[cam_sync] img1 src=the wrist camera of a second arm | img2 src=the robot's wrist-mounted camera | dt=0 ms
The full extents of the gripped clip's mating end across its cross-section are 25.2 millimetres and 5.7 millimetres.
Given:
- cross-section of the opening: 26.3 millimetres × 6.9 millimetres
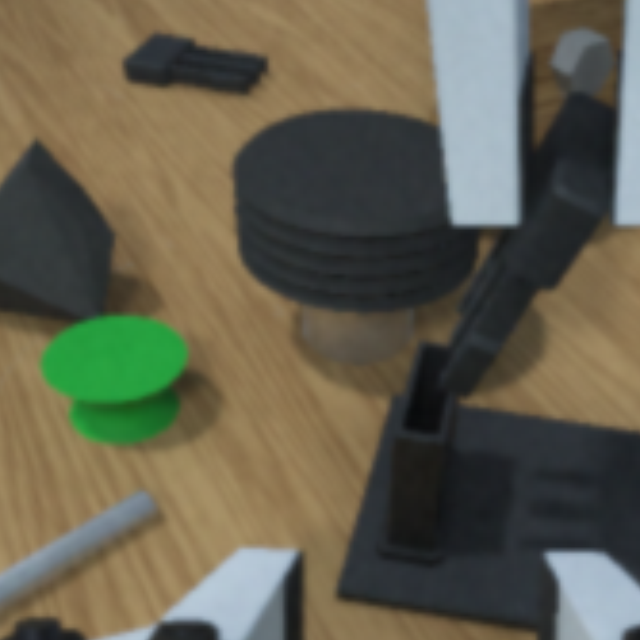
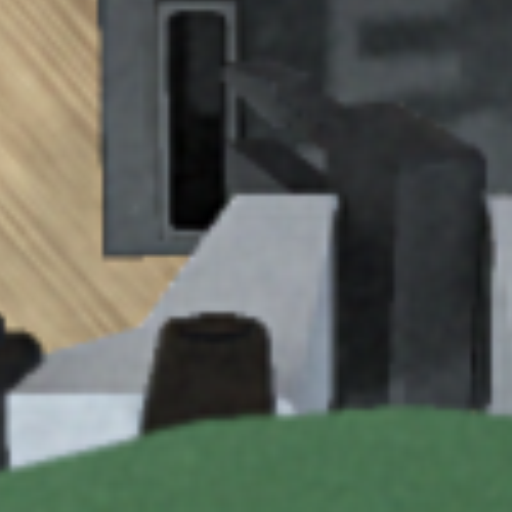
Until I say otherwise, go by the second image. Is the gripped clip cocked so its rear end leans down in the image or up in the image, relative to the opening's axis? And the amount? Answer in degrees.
down, 5°

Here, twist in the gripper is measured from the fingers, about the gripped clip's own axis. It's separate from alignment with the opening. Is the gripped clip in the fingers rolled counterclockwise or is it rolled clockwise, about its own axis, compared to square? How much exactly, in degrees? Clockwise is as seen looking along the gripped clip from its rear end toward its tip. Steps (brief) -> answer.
Across its tip, its midline runs from [245, 254] to [248, 60]
Square in the fingers, that would run from [248, 253] to [245, 60]
So it's rolled about 2° clockwise
Answer: clockwise, 2°

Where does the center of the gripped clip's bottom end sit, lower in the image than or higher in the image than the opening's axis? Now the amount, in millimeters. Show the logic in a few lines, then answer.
Tip at [246, 159], opening at [197, 122]
Gap along the axis ≈ 11.2 mm
Pushed straight in, it lands at [242, 137]
Its miss has a component of 16.8 px down in the image
Scale that way ≈ 8.32 px/mm
Offset = 16.8 / 8.32 = 2.0 mm
Answer: lower, 2.0 mm

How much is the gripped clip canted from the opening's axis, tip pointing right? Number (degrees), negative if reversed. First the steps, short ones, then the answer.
Tip at [246, 159]
30 mm back along its center line: [364, 249]
If it were straight, that would be at [261, 231]
The difference has a component of 104.1 px right
At about 10.52 px/mm, that's 104.1 / 10.52 = 9.9 mm
Its rear end leans asin(9.9 / 30) = 19° that way, so its tip points left
Answer: -19

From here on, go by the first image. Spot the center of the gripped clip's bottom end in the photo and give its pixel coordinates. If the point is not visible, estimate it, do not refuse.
[462, 350]

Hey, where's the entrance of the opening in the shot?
[431, 387]

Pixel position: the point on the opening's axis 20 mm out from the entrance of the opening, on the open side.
[439, 299]

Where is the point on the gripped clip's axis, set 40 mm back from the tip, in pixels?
[571, 175]

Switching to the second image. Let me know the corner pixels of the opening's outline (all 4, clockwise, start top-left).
[166, 11], [226, 10], [227, 230], [169, 231]

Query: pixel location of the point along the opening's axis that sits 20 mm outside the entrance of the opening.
[200, 160]

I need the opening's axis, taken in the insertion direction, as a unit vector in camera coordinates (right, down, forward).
[-0.15, -0.18, 0.97]

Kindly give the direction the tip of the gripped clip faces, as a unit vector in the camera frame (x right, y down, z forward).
[-0.47, -0.25, 0.85]

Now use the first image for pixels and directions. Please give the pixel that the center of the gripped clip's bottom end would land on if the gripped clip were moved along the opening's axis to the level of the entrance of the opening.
[457, 398]
